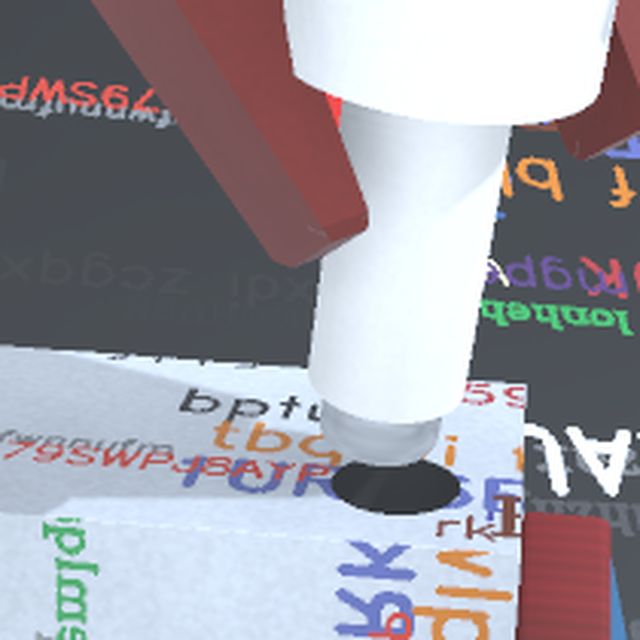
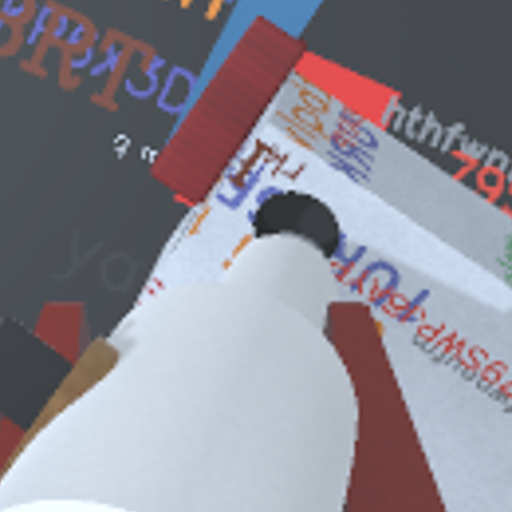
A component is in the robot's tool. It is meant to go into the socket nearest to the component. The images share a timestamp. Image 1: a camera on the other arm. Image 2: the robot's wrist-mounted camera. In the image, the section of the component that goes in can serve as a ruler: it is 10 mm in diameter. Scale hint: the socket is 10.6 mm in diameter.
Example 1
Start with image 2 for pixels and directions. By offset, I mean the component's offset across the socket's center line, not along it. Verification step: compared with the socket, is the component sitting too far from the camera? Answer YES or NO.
YES

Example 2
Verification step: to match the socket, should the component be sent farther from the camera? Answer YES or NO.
NO

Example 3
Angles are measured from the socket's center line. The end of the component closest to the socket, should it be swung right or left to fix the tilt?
It should be swung left.

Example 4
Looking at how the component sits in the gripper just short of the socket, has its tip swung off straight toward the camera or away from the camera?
Its tip has swung 10° away from the camera.

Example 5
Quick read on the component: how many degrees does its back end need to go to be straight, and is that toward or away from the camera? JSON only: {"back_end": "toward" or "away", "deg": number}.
{"back_end": "away", "deg": 10}

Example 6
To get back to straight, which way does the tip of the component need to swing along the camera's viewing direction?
Toward the camera
